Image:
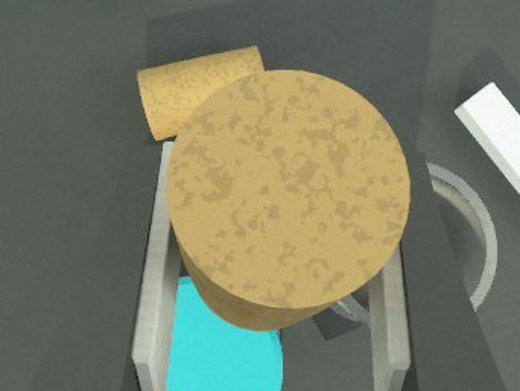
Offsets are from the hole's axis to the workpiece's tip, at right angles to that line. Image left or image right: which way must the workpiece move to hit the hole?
Image right

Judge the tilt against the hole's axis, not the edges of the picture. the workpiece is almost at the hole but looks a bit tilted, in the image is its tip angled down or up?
its tip is angled down.

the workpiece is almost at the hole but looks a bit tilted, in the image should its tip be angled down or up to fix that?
its tip should be angled up.

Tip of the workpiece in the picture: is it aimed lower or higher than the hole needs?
lower

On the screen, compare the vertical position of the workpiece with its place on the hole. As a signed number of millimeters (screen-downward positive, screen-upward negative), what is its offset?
+1.7 mm

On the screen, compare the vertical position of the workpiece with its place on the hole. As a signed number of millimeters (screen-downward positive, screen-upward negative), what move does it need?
-1.7 mm

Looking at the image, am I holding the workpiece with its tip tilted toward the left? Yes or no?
Yes

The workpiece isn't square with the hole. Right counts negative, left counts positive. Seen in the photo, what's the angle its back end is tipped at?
-5°

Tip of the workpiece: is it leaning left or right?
Left.
